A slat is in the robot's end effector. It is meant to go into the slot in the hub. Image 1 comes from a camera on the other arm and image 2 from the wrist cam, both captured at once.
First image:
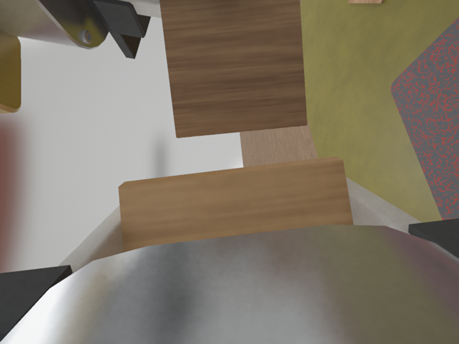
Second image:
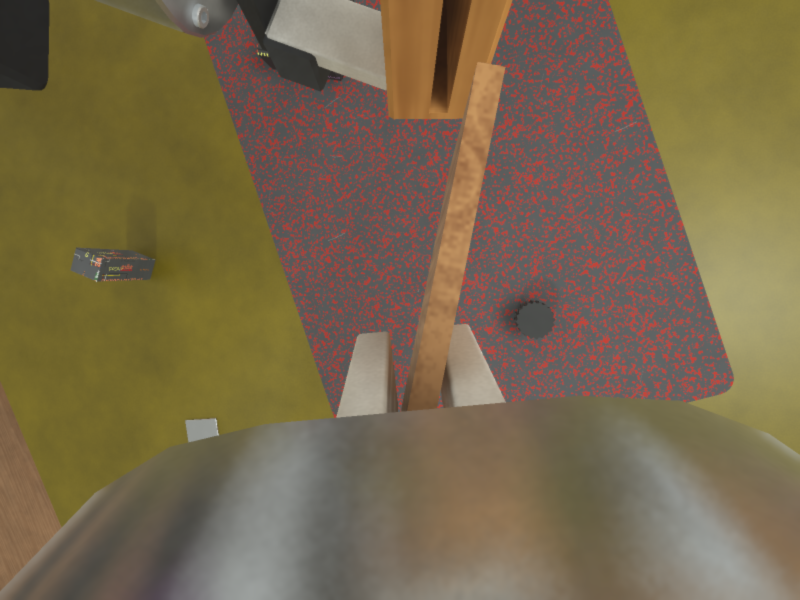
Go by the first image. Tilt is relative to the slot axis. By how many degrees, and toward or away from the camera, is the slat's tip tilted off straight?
12 degrees, away from the camera.

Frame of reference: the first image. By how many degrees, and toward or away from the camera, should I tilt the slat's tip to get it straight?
12 degrees, toward the camera.

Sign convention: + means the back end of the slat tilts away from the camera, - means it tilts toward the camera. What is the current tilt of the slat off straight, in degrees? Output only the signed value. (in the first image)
-12

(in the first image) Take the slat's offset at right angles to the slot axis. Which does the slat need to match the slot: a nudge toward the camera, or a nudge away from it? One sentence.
It needs a nudge toward the camera.

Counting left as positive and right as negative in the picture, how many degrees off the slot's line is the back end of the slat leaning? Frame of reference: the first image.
-2°

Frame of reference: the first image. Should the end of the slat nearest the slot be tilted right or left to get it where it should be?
right

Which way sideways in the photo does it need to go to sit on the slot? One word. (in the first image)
left

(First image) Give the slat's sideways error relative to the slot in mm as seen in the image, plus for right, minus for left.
+1.2 mm
